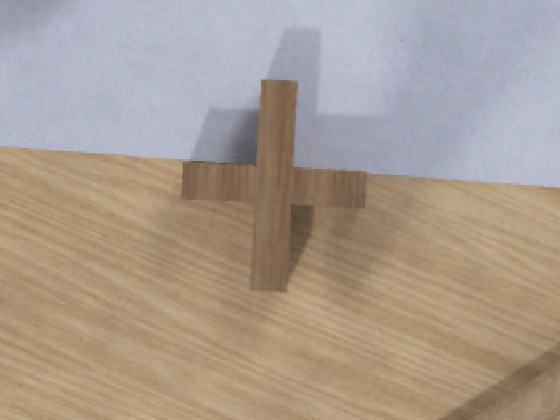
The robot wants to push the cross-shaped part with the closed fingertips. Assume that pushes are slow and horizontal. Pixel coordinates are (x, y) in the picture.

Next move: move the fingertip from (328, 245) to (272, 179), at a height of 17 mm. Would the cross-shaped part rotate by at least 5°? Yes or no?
No
